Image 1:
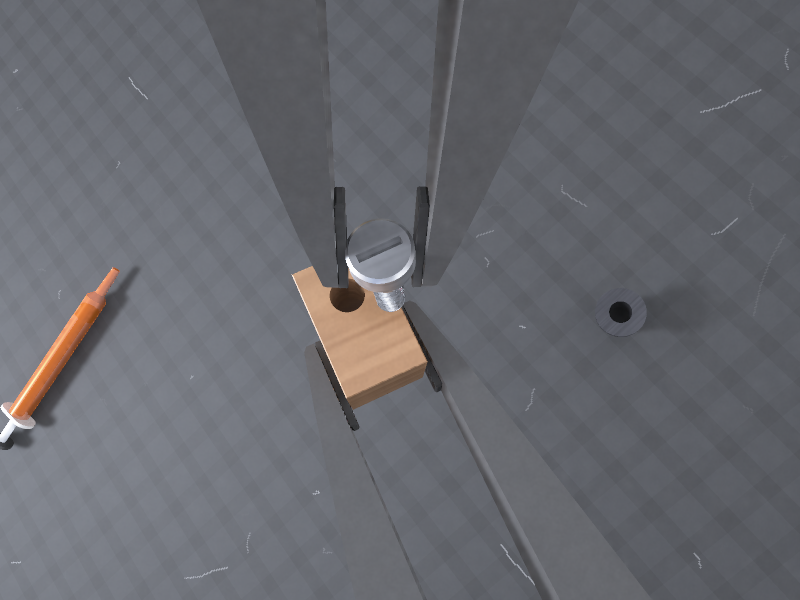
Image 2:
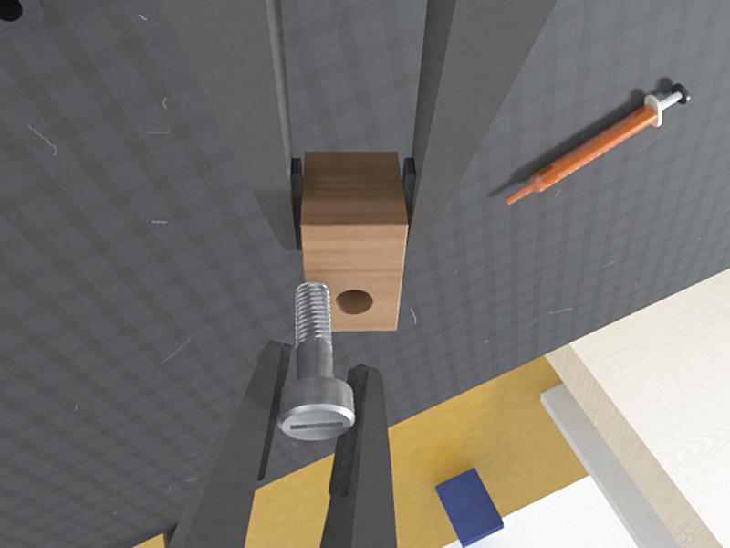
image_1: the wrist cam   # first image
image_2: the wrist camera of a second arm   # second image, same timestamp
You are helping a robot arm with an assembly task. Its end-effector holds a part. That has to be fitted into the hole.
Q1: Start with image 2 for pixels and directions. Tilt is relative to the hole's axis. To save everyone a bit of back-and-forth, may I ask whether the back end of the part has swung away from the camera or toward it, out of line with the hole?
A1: Away

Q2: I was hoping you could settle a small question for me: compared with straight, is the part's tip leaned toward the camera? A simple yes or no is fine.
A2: Yes

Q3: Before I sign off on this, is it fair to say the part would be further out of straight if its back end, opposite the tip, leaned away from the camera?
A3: Yes

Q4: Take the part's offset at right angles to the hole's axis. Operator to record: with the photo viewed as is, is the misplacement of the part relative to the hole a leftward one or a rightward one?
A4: Leftward

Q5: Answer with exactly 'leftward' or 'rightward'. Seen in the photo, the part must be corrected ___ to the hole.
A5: rightward

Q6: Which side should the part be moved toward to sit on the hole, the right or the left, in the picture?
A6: right

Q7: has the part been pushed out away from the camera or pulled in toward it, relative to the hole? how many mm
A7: pulled in toward the camera, 5 mm

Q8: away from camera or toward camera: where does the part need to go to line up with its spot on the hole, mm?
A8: away from camera, 5 mm

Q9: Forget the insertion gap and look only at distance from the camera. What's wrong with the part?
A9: Too close to the camera.

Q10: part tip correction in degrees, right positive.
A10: 2.6

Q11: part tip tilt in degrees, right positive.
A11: -2.6
